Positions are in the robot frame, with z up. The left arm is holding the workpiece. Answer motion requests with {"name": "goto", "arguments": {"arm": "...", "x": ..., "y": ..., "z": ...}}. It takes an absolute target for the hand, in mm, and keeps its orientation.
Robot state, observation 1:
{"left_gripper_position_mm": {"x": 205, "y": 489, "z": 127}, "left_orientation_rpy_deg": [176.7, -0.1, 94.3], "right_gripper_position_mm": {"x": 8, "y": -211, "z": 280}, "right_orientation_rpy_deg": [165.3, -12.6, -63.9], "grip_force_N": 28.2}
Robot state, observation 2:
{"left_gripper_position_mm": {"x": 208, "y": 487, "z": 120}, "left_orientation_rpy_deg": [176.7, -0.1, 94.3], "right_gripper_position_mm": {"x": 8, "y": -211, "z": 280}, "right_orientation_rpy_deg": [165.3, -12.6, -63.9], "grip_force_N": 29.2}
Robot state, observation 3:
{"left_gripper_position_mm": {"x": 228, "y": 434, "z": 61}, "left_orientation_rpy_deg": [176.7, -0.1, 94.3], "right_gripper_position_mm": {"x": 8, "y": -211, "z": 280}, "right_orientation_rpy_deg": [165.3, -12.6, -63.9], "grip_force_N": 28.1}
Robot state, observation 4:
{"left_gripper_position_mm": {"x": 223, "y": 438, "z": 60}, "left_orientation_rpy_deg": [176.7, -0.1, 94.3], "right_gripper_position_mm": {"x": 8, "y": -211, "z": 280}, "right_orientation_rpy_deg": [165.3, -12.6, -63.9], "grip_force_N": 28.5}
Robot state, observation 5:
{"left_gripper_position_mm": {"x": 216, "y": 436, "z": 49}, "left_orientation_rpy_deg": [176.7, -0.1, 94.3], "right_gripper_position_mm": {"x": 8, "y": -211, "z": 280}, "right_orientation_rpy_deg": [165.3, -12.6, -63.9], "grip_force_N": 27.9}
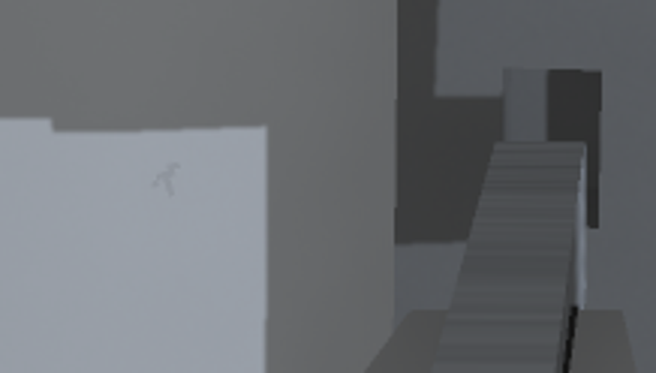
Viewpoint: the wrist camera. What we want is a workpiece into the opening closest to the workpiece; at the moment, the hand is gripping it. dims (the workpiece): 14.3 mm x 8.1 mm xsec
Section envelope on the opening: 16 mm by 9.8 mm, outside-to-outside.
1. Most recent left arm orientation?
[176.7, -0.1, 94.3]
